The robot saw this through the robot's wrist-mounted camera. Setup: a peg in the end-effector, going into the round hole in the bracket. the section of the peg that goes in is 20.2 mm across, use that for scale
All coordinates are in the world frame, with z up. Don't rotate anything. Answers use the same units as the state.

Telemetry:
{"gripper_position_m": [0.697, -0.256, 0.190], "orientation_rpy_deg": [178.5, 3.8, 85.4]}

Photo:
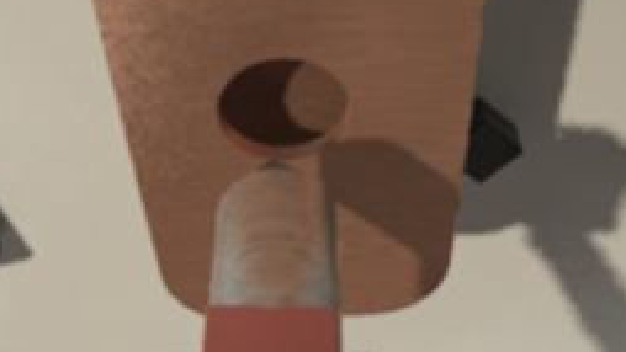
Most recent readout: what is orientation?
[178.5, 3.8, 85.4]
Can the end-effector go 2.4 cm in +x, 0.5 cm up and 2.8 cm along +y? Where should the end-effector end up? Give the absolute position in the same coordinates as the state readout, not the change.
[0.721, -0.228, 0.195]
